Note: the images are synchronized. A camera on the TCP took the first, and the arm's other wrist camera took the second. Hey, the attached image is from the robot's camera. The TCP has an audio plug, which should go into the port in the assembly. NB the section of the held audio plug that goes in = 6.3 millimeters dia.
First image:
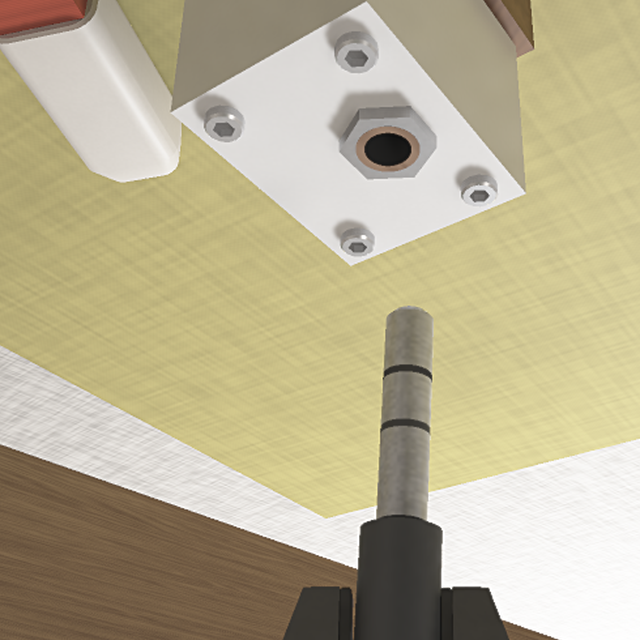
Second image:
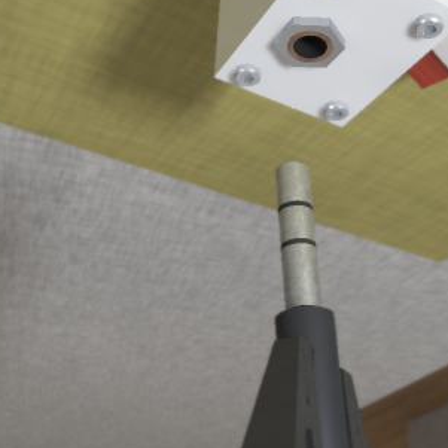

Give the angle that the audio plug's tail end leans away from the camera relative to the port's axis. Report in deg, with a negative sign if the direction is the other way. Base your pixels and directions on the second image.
0
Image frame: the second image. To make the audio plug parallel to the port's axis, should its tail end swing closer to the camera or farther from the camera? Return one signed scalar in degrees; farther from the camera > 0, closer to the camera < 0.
0
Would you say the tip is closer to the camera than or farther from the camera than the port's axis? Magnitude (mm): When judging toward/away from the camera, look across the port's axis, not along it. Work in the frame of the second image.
1.8 mm closer
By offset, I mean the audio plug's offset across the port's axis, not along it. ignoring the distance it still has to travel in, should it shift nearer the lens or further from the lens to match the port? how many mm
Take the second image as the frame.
further from the lens, 1.8 mm
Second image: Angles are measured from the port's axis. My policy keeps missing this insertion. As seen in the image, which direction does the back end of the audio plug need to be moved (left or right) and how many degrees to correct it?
Left, 5 degrees
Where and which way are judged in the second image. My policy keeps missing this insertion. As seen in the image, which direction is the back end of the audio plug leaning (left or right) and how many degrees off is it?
Right, 5 degrees
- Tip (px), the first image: (410, 314)
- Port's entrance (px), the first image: (387, 149)
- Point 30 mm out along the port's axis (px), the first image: (387, 320)
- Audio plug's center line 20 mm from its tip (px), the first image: (404, 454)
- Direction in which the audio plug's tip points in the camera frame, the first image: [0.04, -0.93, 0.36]
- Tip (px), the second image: (291, 167)
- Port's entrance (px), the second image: (310, 47)
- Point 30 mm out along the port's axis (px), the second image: (309, 170)
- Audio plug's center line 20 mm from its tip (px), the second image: (299, 264)
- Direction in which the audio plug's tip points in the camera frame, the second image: [-0.09, -0.90, 0.42]
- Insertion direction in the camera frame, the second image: [0.00, -0.90, 0.43]
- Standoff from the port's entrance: 30.5 mm
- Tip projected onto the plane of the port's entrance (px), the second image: (293, 40)
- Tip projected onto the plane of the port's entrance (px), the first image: (408, 138)
